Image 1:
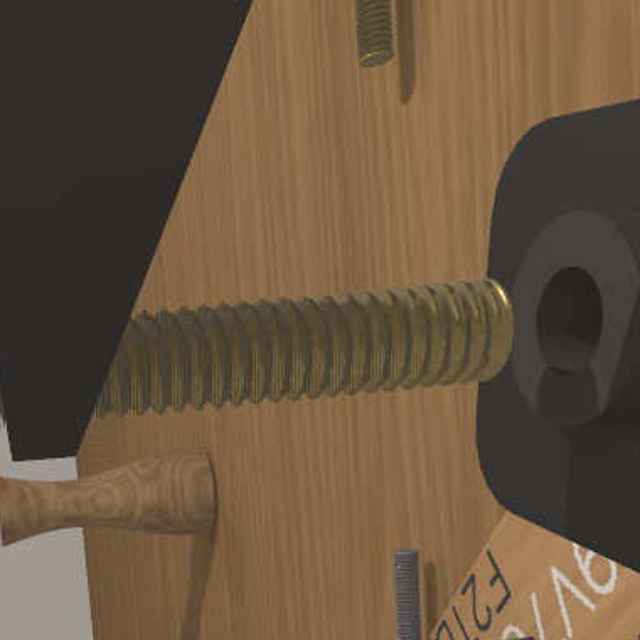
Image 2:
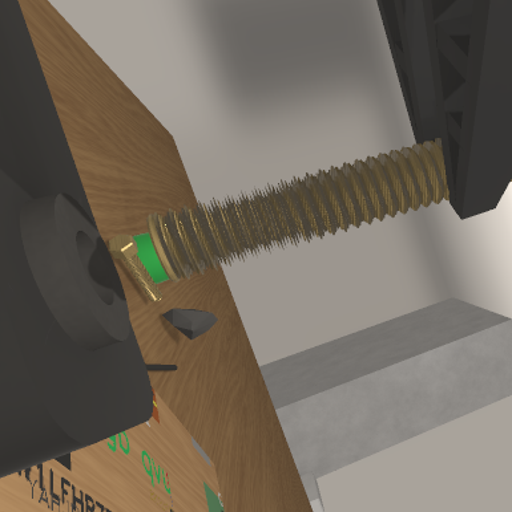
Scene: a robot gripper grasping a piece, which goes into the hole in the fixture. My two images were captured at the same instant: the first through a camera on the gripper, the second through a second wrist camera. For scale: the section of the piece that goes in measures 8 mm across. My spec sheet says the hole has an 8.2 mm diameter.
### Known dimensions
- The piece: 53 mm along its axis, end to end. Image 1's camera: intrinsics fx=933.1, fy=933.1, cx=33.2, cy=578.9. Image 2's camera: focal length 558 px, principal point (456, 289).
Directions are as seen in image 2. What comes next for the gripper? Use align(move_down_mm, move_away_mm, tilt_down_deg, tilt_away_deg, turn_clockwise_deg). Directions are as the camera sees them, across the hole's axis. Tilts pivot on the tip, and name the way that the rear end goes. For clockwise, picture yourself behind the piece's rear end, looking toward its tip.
align(0.0, 0.0, 0, 0, 0)
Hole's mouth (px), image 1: (567, 321)
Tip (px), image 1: (487, 329)
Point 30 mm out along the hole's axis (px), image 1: (188, 359)
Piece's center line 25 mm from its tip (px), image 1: (170, 361)
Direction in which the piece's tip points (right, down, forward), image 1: [0.99, -0.11, 0.05]
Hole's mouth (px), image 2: (95, 268)
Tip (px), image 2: (160, 249)
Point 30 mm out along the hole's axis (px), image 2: (367, 191)
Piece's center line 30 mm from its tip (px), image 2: (416, 177)
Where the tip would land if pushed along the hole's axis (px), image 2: (95, 267)
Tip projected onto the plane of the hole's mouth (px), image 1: (567, 321)
